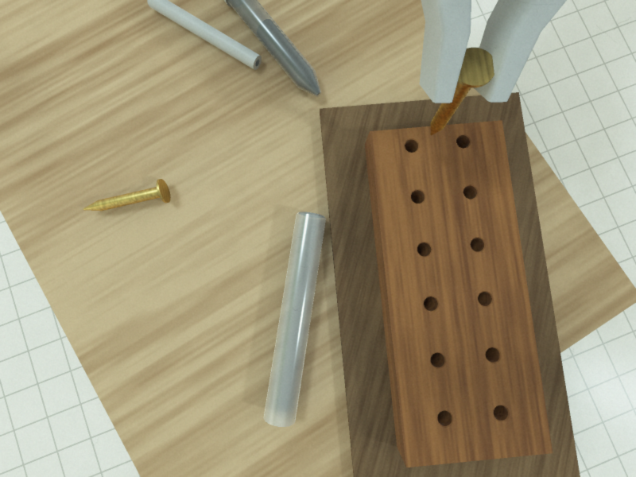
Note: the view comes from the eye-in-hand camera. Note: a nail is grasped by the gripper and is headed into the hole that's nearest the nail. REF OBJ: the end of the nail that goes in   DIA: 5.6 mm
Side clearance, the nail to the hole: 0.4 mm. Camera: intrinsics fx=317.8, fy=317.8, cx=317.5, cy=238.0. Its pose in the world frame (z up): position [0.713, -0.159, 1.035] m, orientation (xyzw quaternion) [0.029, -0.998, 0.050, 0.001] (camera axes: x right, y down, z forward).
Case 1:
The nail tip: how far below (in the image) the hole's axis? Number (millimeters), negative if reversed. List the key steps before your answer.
Tip at x=431, y=134, hole at x=411, y=145
Gap along the axis ≈ 15.5 mm
Pushed straight in, it lands at x=419, y=148
Its miss has a component of 3.0 px down in the image
Scale that way ≈ 2.07 px/mm
Offset = 3.0 / 2.07 = 1.4 mm
Final answer: 1.4
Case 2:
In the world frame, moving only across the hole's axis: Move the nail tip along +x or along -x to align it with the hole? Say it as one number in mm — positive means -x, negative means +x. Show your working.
Move right ≈ -3.5 mm, along [-1.00, -0.06, 0.00]
Move down in the image ≈ -1.5 mm, along [-0.06, 1.00, 0.00]
x: -3.5 × -1.0 + -1.5 × -0.06 = 3.6 mm
Final answer: -3.6
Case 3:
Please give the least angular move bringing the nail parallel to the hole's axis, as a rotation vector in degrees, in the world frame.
[-3, -3, 0]
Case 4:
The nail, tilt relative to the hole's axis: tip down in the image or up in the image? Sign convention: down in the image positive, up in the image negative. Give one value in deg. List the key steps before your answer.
Tip at x=431, y=134
30 mm back along its center line: x=459, y=90
If it were straight, that would be at x=464, y=95
The difference has a component of 5.0 px up in the image
At about 2.93 px/mm, that's 5.0 / 2.93 = 1.7 mm
Its rear end leans asin(1.7 / 30) = 3° that way, so its tip points down in the image
Final answer: 3
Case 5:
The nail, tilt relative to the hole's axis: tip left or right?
Right
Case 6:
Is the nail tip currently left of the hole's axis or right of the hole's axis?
Right
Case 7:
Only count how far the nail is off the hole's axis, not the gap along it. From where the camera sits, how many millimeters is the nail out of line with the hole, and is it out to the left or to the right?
3.5 mm, to the right
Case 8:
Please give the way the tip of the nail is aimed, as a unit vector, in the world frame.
[-0.06, 0.05, -1.00]
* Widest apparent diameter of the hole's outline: 14 px
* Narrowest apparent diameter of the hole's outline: 13 px
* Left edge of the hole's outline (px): x=405, y=145
